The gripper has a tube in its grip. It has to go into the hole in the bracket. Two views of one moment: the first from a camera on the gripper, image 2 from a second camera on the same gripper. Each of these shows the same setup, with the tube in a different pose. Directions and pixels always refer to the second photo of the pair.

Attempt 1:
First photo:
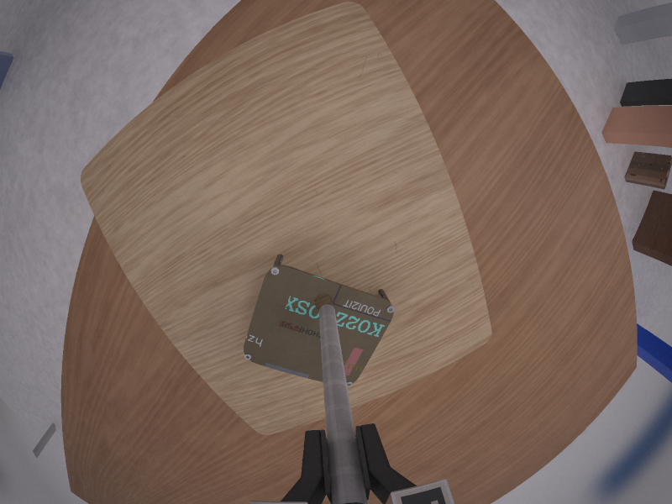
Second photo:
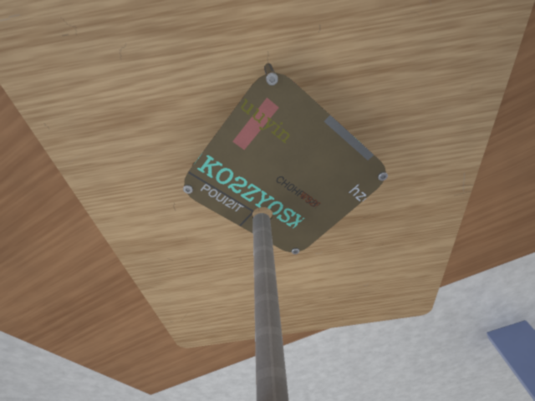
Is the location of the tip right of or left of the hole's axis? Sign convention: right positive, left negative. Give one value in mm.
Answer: -1
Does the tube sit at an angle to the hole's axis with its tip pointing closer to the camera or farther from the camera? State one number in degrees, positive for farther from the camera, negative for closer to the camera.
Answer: 0
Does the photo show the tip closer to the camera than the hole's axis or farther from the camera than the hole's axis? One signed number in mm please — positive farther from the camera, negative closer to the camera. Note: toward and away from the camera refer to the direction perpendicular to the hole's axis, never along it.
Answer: -3
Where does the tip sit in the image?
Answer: (261, 219)
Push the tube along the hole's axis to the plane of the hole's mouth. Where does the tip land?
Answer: (261, 211)

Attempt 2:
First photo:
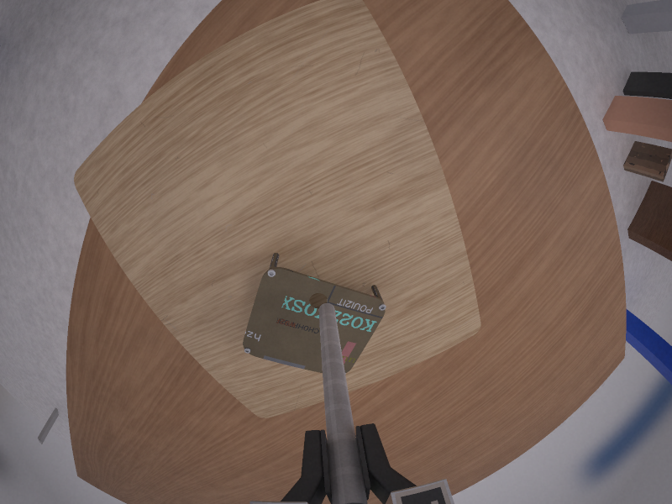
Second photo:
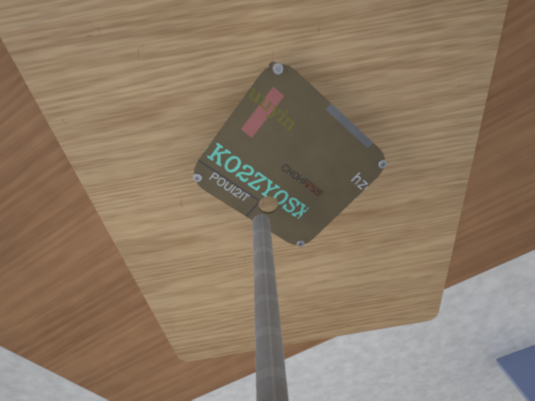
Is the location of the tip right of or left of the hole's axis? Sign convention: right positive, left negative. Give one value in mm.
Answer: -6
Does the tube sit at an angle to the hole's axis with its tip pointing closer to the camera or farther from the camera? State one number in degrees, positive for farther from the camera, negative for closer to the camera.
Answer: -5
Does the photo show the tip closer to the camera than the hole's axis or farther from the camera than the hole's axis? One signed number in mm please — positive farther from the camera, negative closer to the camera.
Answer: 1
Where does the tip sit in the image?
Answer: (261, 221)
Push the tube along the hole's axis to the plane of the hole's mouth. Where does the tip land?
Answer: (259, 207)

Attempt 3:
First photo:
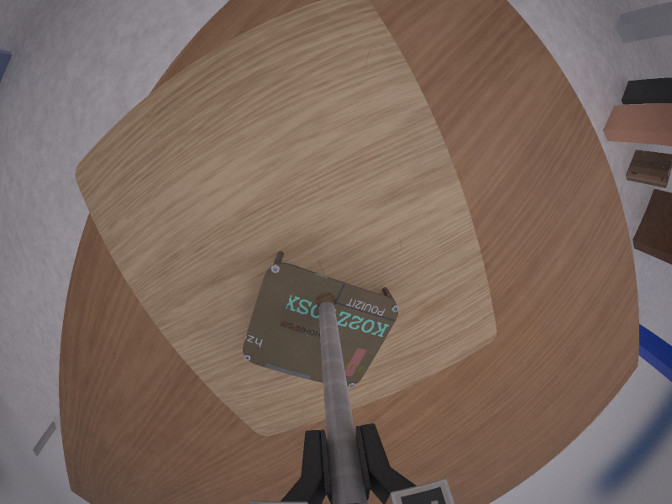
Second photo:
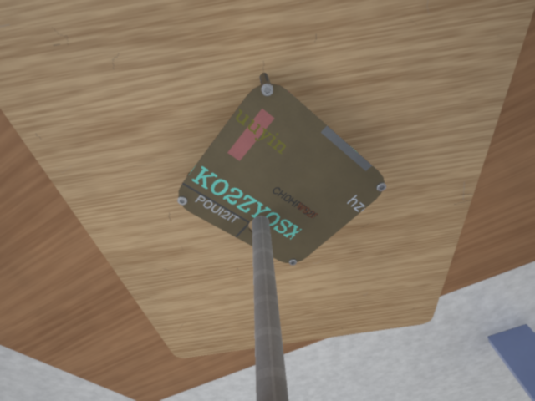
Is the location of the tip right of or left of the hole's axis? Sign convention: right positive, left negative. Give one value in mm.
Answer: 1
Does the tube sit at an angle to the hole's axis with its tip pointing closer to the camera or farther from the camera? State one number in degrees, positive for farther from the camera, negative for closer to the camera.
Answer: 1
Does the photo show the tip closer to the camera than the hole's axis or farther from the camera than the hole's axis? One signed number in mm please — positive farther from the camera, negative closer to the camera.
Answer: -5
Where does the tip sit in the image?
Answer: (260, 222)
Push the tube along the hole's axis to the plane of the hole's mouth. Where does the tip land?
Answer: (260, 220)
